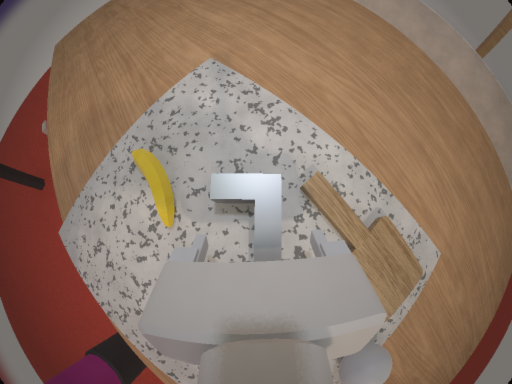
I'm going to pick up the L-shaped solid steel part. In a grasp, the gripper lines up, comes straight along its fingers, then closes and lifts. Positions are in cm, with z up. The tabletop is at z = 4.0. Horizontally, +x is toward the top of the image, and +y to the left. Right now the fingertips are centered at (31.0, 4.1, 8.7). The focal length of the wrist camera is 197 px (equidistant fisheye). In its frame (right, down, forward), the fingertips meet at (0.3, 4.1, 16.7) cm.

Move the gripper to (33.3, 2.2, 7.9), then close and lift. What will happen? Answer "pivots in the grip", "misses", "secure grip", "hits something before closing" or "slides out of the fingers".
misses

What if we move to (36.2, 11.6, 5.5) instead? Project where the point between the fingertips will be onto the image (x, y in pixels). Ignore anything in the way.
(190, 189)

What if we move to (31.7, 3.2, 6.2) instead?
(267, 232)

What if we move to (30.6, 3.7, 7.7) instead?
(263, 244)

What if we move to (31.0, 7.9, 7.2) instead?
(219, 238)

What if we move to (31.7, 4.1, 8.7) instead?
(258, 232)

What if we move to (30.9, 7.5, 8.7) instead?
(219, 240)

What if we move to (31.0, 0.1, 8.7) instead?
(304, 238)
